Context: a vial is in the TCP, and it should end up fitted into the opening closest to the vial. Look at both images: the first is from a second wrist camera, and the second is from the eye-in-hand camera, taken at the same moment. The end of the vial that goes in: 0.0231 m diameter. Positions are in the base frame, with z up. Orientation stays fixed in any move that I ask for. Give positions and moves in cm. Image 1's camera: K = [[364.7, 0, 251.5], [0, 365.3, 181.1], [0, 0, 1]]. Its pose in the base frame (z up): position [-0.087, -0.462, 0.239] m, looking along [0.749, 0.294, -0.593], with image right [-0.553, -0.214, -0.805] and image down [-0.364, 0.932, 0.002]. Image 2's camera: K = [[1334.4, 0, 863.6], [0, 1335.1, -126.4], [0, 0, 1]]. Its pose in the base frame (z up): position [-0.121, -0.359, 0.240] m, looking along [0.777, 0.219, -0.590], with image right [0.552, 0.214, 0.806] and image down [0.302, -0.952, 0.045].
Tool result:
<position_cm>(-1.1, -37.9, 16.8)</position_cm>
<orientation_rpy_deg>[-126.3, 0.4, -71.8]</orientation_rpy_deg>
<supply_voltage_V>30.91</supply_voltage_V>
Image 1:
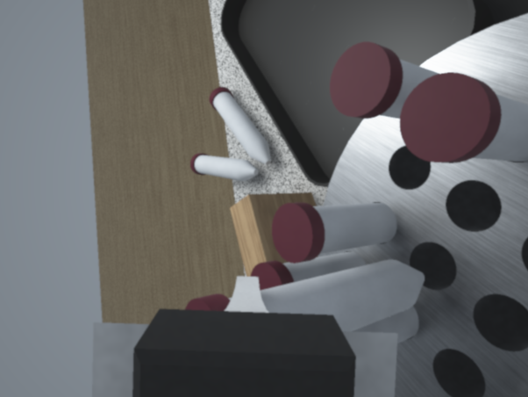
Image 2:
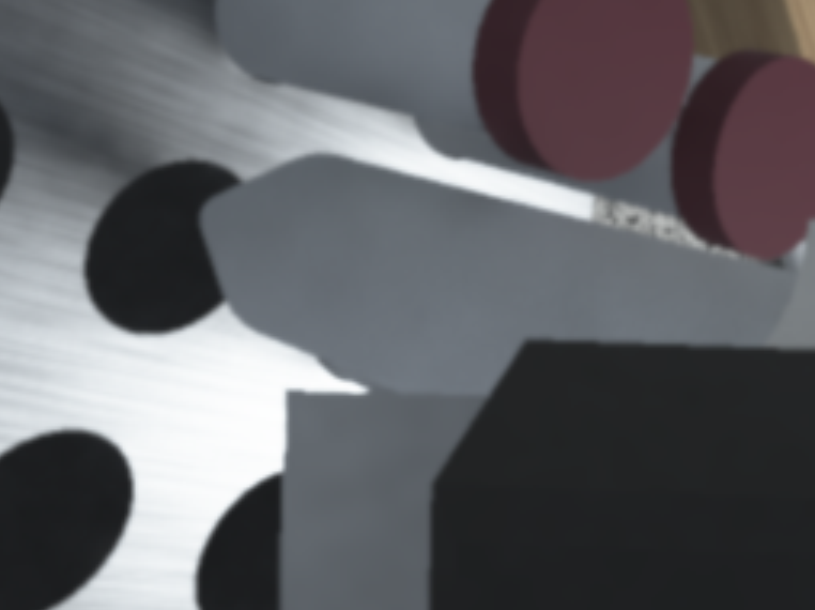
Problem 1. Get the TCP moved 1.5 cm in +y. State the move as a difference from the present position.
(0.0, 1.5, 0.0)

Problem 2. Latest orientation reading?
[-126.3, 0.4, -71.8]
